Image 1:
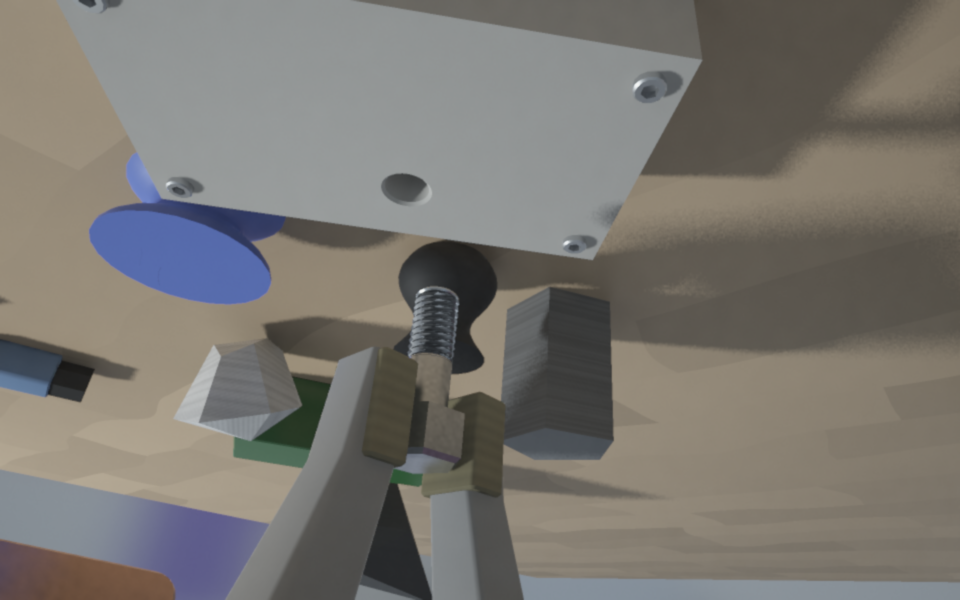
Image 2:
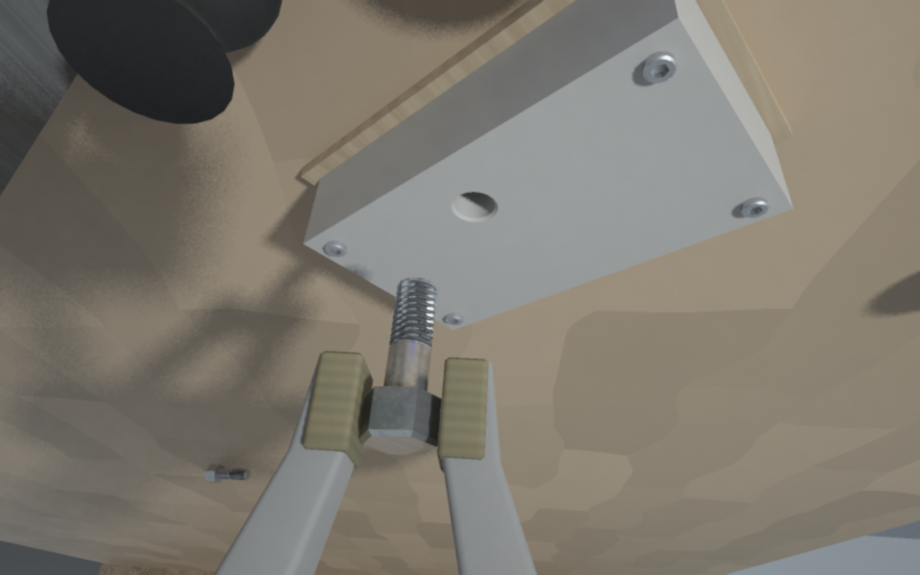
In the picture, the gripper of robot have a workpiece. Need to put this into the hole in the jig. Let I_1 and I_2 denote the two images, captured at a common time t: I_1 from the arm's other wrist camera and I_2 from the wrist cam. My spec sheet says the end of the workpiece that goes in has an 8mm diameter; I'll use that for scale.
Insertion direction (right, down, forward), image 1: [0.08, -0.87, 0.49]
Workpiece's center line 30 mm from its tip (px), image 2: (399, 442)
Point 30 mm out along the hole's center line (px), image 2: (465, 337)
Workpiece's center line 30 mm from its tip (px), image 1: (417, 461)
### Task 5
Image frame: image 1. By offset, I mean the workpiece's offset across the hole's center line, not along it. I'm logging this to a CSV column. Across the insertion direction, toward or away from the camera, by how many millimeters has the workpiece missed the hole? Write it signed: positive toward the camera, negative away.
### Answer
-5
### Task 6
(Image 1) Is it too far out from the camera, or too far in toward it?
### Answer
Too far out from the camera, 5 mm.
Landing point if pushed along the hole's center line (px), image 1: (448, 213)
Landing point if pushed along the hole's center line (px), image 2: (427, 210)
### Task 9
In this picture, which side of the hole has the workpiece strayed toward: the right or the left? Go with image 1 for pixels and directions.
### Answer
It has strayed toward the right.
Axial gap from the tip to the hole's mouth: 19 mm
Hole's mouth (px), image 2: (474, 207)
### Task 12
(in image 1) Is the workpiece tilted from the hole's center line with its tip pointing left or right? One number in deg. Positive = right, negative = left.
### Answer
-1
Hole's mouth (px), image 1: (406, 190)
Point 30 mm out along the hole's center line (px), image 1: (380, 332)
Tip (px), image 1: (437, 296)
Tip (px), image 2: (417, 287)
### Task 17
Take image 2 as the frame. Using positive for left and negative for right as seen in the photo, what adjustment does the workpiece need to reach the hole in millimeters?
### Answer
-10 mm
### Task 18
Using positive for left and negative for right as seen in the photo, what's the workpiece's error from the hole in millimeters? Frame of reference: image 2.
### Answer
+10 mm
